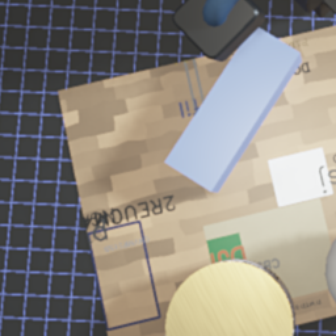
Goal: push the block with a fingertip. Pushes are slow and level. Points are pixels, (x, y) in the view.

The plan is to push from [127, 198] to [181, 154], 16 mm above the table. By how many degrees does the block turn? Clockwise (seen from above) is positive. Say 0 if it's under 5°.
0
